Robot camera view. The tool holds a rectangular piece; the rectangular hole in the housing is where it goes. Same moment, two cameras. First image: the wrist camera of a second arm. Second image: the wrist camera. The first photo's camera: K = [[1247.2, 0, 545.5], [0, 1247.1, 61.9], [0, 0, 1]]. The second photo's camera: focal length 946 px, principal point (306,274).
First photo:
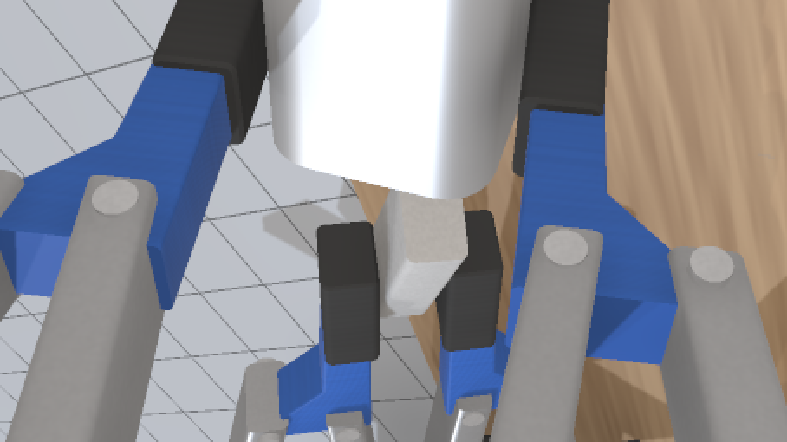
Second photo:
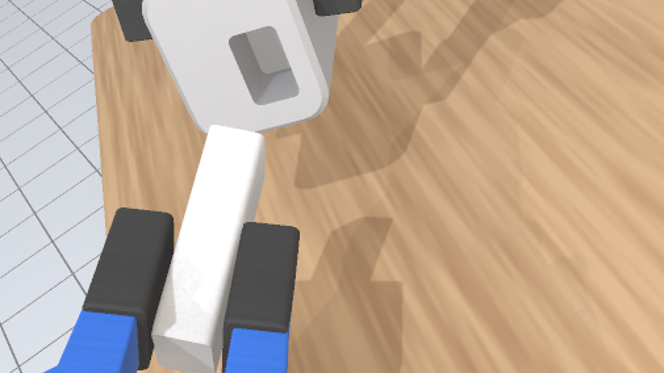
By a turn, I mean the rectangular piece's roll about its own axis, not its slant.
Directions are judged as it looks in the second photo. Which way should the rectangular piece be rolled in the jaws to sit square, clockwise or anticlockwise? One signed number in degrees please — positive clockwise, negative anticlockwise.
0
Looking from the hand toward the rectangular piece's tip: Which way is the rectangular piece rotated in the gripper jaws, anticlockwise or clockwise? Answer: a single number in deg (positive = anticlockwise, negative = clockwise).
0
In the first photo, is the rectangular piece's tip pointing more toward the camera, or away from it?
Toward
